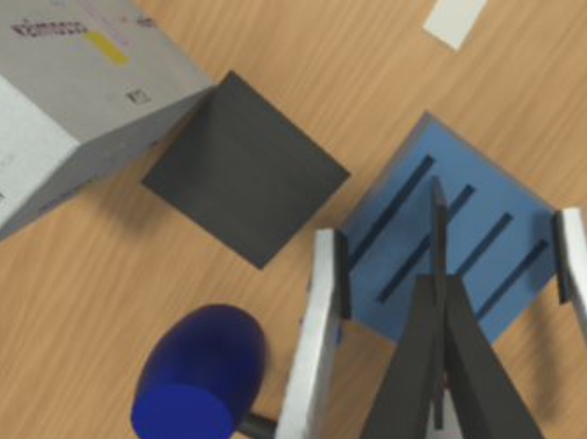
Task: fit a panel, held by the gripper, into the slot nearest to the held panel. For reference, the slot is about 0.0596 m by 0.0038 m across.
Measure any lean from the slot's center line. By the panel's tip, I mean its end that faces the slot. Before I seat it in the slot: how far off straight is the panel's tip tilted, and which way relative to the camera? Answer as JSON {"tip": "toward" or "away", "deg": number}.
{"tip": "away", "deg": 10}
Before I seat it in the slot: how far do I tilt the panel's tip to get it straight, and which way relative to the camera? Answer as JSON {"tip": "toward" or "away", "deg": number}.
{"tip": "toward", "deg": 10}
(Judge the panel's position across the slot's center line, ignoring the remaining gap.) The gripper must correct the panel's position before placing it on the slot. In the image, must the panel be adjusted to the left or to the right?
To the left
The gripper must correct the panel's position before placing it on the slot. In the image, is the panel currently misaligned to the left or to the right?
To the right
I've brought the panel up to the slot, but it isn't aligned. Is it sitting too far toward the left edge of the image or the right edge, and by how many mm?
The right edge, 2.8 mm
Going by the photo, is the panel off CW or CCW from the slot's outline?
It's off 36° CCW.
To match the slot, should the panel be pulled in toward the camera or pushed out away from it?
Pushed out
